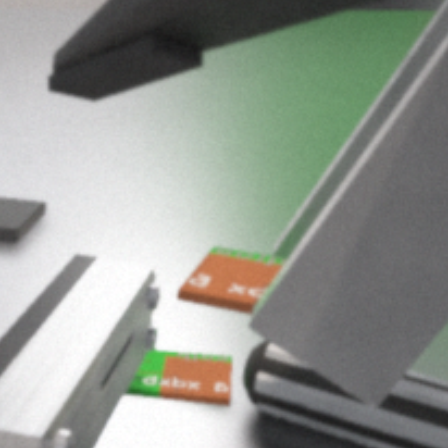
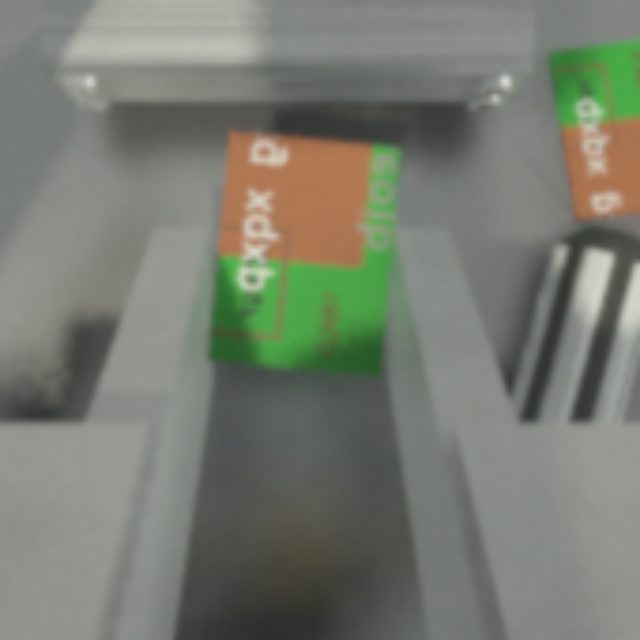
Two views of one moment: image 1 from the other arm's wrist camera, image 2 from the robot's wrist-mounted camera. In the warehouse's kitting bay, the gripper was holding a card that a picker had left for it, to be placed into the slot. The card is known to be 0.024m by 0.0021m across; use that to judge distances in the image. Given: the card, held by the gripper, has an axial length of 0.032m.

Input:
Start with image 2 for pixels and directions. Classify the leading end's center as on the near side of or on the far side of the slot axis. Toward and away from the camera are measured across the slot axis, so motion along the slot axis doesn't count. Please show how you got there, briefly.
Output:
Image 2: leading end at [315, 140], slot at [320, 85]
Image 1: leading end at [195, 271], slot at [118, 362]
Let g be the gap along the axis, d the offset away from image 2's camera, and s the offset to the right in image 2
s ≈ -0.8 mm
In image 2 it looks 7.7 mm out along the axis: 0.97 g + 0.26 d = 7.7
In image 1 it looks -18.3 mm across the axis (down is positive): 0.88 d - 0.47 s = -18.3
Solving: g = 13.6 mm, d = -21.2 mm
=> Near side

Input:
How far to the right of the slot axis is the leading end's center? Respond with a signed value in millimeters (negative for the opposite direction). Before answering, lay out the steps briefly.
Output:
Leading end at [315, 140], slot at [320, 85]
Gap along the axis ≈ 13.6 mm
Pushed straight in, it lands at [315, 47]
Its miss has a component of 5.0 px left
Scale that way ≈ 6.61 px/mm
Offset = 5.0 / 6.61 = 0.8 mm
=> -0.8
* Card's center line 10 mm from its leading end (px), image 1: [249, 281]
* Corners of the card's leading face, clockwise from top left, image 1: [213, 245], [212, 256], [175, 300], [176, 289]
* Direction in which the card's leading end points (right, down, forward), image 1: [-0.93, -0.17, 0.33]
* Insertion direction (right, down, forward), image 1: [-0.96, -0.13, 0.25]
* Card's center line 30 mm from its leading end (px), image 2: [295, 354]
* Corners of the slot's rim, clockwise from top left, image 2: [243, 83], [397, 83], [396, 87], [244, 87]
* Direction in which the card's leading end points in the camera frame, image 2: [0.09, -0.99, 0.13]
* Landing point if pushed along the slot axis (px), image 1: [122, 261]
